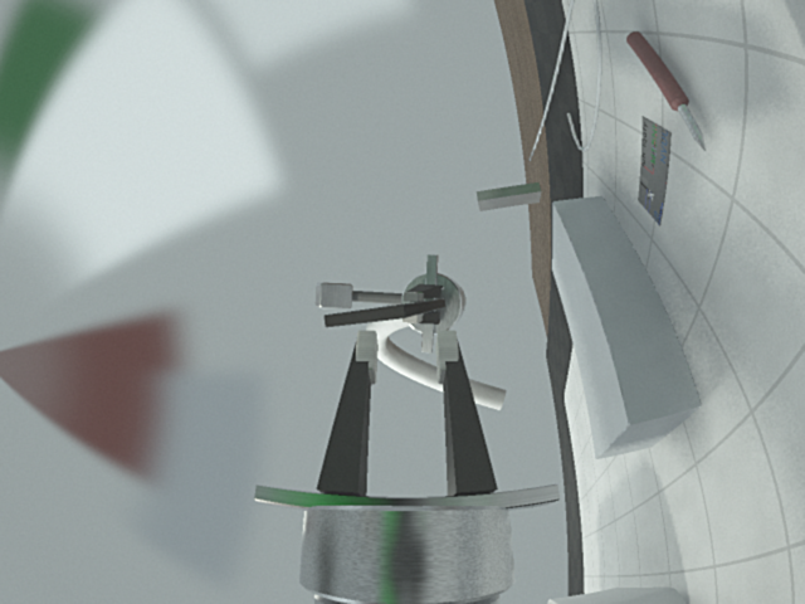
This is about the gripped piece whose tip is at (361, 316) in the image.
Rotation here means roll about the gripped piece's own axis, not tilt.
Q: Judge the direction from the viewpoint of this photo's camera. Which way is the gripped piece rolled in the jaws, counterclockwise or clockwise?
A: counterclockwise
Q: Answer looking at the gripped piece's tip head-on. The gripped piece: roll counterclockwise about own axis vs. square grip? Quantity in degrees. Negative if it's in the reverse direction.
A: 12
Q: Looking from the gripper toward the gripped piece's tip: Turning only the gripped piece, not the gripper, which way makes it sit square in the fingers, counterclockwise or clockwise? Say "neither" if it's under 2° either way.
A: counterclockwise
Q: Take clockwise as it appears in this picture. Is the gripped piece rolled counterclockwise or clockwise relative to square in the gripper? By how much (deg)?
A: counterclockwise, 12°
